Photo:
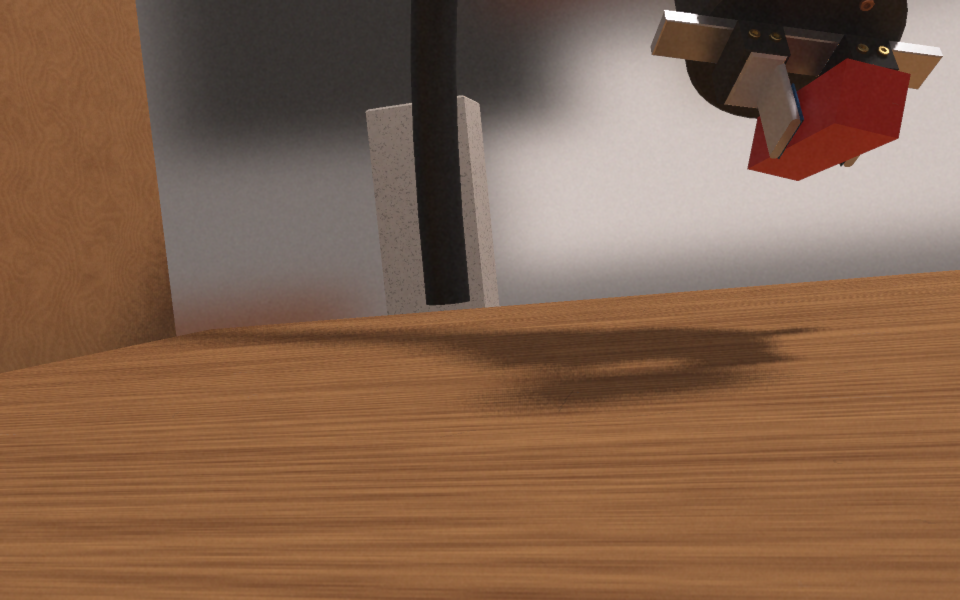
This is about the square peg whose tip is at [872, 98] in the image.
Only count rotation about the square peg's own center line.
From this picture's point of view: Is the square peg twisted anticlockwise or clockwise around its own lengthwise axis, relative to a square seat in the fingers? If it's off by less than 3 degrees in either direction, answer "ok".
clockwise
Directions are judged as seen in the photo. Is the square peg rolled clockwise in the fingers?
yes
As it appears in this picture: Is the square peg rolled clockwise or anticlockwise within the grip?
clockwise
